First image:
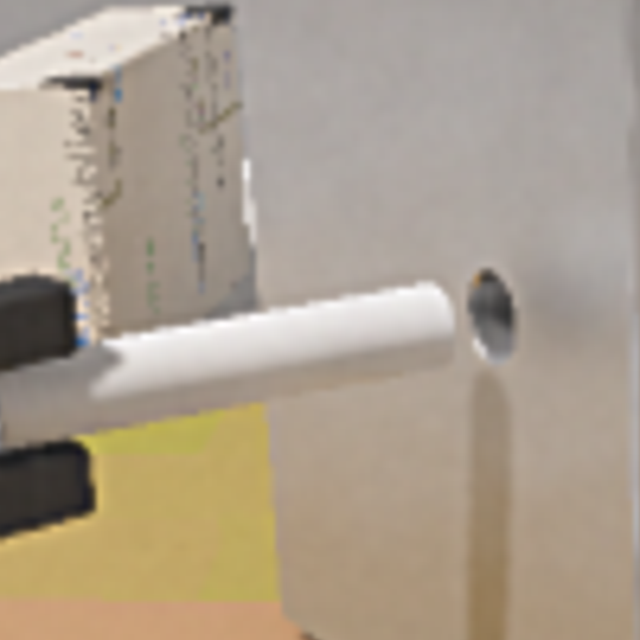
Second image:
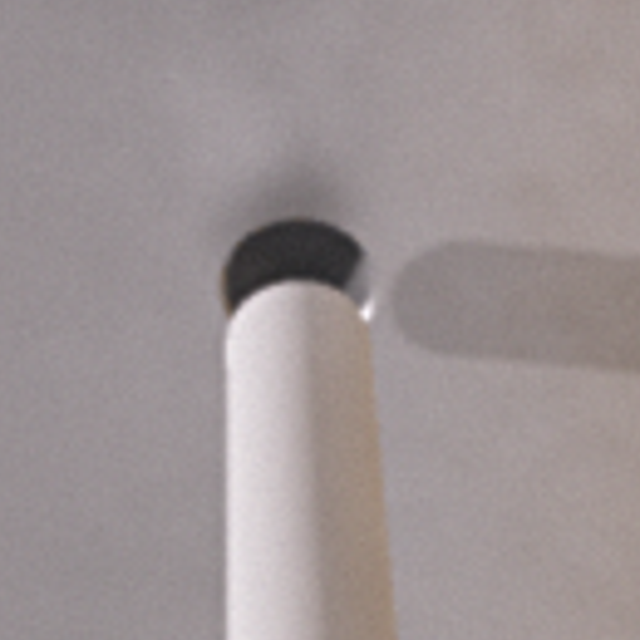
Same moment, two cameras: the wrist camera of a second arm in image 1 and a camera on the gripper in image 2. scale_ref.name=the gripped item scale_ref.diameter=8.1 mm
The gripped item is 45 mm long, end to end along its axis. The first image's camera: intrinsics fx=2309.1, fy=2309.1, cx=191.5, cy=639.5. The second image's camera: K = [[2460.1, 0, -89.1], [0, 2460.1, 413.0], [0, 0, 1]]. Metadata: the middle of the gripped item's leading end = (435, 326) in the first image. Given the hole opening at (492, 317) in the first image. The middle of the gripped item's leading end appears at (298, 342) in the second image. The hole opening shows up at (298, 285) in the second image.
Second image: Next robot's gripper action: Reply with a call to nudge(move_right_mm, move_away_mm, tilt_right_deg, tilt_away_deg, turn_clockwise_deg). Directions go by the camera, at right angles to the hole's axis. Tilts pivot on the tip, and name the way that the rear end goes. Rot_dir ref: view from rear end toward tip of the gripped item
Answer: nudge(0.2, 0.1, 0, 0, 0)
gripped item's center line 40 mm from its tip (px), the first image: (39, 397)
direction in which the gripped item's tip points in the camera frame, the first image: [0.92, -0.20, 0.33]
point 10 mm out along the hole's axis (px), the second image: (303, 380)
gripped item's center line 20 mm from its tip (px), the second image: (309, 559)
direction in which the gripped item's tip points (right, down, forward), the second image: [0.10, -0.58, 0.81]
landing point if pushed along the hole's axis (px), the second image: (295, 284)
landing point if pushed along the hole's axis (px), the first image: (492, 316)
